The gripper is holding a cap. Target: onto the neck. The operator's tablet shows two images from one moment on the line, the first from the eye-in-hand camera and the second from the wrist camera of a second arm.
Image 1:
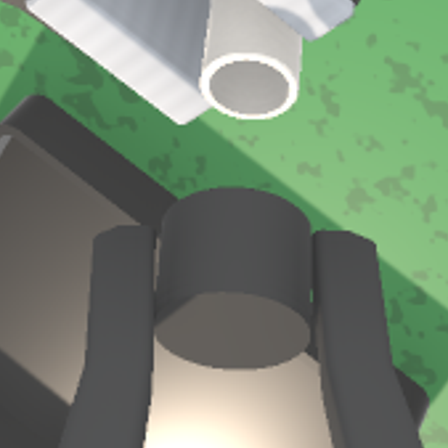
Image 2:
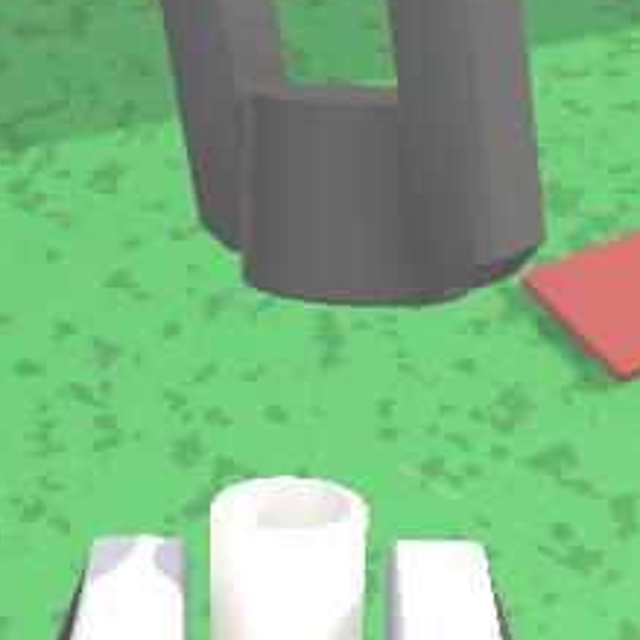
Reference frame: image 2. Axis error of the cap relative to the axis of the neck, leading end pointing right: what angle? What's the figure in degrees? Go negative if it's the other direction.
-2
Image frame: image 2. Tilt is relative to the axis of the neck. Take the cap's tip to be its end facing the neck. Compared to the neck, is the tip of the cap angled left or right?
Left.
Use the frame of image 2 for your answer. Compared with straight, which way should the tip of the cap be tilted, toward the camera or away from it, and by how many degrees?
Away from the camera, 5°
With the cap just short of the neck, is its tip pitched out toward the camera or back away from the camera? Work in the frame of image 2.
Out toward the camera
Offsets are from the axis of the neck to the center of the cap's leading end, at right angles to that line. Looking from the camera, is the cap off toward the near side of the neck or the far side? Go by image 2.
Far side
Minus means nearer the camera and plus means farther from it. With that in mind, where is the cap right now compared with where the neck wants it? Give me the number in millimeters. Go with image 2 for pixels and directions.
+4.0 mm
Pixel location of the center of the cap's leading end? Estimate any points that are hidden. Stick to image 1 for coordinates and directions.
(236, 227)
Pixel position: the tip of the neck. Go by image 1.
(249, 88)
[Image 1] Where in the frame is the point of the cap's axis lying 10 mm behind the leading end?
(232, 312)
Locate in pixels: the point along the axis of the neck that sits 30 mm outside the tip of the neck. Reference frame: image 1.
(224, 321)
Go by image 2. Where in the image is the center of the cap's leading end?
(356, 284)
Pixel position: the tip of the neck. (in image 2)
(288, 505)
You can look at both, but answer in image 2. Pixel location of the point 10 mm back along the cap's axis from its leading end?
(365, 131)
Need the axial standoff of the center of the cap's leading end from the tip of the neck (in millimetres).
14.5 mm
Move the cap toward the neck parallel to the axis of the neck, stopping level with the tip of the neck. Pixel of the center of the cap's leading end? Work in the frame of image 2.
(350, 484)
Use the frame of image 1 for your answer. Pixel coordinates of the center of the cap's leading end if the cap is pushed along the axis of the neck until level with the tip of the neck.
(247, 123)
